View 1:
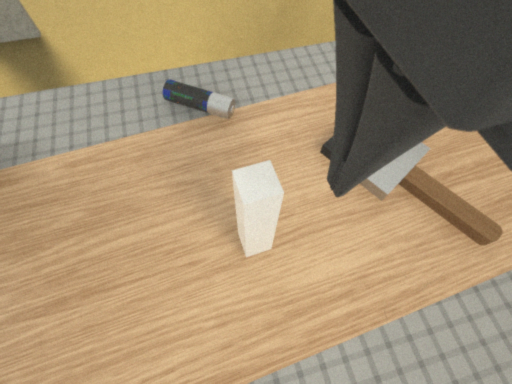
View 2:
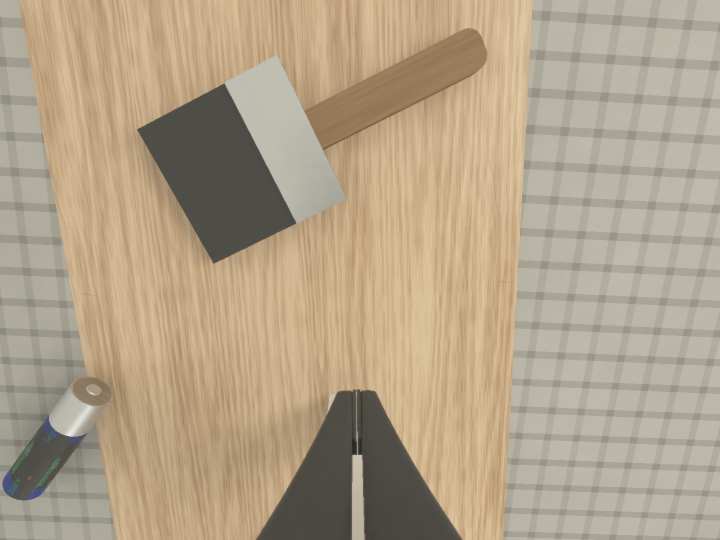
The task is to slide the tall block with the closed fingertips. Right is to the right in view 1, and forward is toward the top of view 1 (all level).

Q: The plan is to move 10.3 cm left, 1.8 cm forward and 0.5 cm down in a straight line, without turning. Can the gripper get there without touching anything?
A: No
